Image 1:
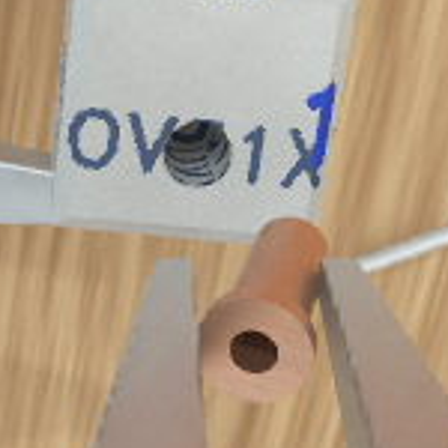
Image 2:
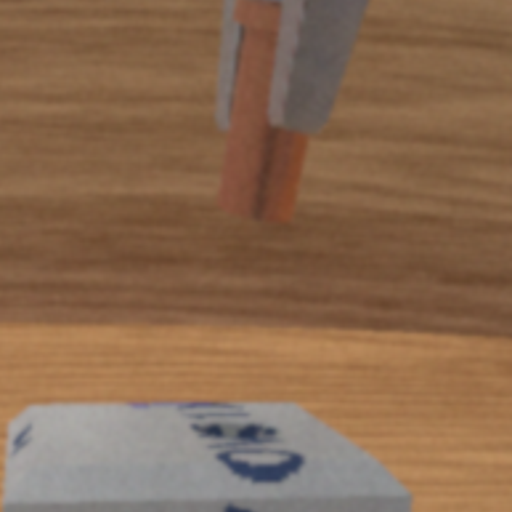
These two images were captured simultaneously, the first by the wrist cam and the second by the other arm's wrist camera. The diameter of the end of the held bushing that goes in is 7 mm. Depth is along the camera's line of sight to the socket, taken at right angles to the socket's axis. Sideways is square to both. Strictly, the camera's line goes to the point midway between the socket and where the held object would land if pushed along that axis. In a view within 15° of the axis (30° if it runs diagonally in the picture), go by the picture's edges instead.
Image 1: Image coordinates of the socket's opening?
(198, 155)

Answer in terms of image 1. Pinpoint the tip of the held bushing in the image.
(291, 251)

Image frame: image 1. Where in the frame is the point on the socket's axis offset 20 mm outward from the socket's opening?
(222, 223)

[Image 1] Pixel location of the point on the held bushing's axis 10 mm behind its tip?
(272, 301)

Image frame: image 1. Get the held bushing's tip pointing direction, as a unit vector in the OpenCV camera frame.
[0.30, -0.35, 0.89]

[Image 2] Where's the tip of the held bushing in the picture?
(254, 209)

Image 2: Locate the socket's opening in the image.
(238, 428)

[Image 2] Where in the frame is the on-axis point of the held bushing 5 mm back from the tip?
(264, 155)

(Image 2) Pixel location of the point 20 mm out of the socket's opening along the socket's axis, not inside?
(242, 188)

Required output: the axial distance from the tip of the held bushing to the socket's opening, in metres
0.018

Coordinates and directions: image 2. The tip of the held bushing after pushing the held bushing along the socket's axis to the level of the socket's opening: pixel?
(251, 412)

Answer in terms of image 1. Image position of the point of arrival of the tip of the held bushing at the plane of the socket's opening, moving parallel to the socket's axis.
(260, 185)

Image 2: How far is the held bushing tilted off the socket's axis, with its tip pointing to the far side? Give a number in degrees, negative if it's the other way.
17

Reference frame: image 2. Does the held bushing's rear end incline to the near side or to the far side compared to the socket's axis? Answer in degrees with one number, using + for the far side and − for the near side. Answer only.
-17

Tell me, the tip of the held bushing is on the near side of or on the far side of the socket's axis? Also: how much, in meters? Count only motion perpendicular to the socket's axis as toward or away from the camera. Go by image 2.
0.008 m to the far side

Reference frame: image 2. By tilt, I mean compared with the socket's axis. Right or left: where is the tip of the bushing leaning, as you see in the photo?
left

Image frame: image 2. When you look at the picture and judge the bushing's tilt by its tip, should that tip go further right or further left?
The tip should go further right.
